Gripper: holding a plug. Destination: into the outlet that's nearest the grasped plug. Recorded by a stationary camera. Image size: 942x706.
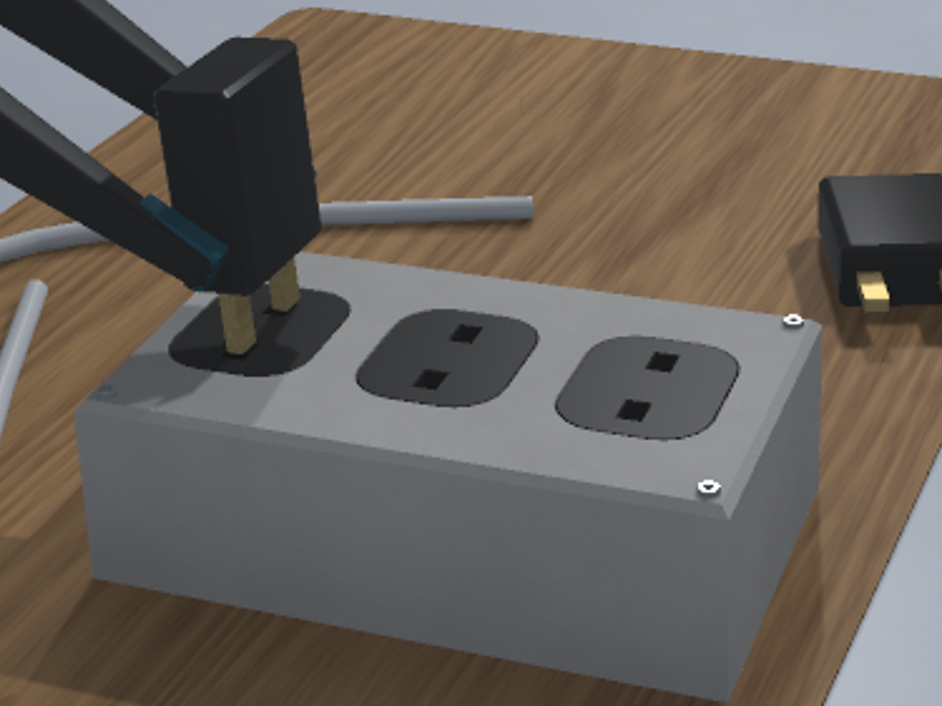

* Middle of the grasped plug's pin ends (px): (264,326)
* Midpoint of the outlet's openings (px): (260,328)
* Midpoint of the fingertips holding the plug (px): (261,230)
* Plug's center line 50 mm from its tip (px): (234,124)
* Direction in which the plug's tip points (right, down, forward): [0.11, 0.93, 0.36]
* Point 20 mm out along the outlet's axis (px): (254,249)
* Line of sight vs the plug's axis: 65°
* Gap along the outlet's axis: 0.3 mm
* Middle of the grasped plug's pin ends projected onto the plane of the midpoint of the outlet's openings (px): (265,327)
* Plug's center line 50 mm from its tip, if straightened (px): (248,125)
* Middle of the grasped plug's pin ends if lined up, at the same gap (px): (260,327)
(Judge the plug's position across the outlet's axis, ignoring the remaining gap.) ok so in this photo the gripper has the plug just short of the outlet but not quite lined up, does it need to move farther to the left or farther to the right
farther to the left
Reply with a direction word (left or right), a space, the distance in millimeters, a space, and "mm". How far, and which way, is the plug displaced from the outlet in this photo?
right 1.0 mm
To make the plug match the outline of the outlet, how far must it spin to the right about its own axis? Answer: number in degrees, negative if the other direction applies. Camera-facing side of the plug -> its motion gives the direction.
3
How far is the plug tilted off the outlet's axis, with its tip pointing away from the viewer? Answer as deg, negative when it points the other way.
-2
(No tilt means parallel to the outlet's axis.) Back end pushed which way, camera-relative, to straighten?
Toward the camera.
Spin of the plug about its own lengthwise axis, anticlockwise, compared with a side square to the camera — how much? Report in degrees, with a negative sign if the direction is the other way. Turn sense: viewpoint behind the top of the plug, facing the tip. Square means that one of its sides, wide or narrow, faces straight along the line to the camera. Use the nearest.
-32
